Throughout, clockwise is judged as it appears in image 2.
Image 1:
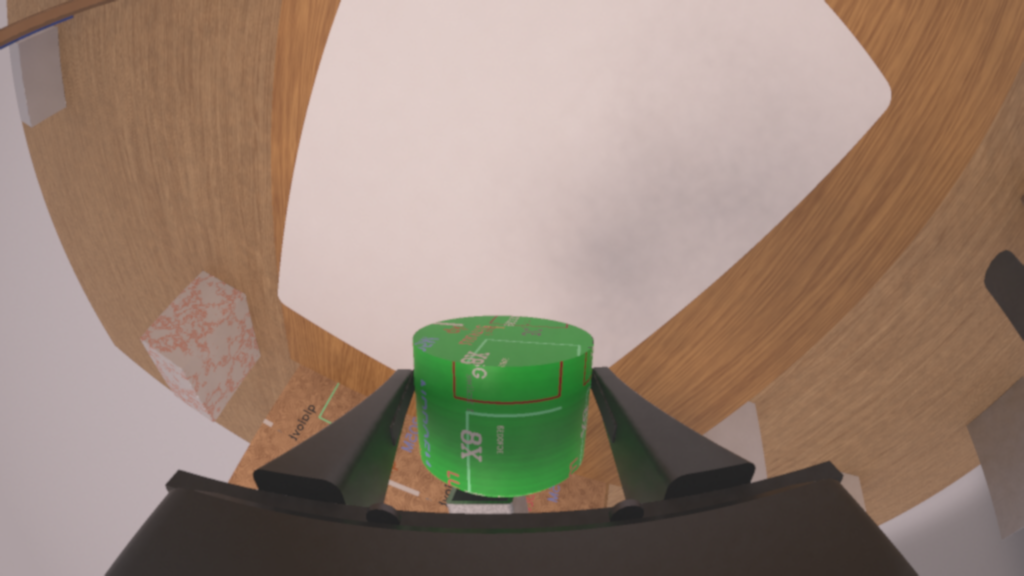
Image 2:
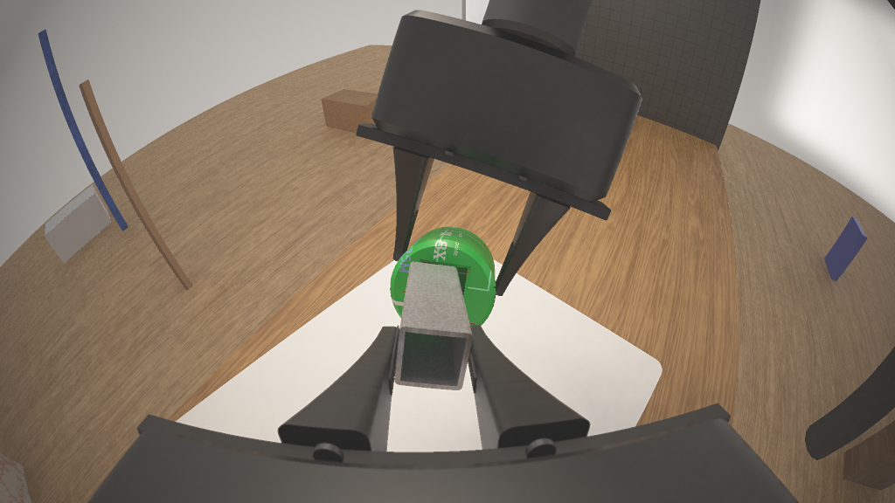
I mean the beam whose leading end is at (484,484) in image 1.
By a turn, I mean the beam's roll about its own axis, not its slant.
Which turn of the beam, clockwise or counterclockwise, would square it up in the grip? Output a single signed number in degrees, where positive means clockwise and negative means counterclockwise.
-8
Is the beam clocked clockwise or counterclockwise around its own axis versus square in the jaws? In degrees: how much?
8° clockwise
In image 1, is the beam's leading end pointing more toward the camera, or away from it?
toward
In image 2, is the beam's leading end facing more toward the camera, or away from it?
away
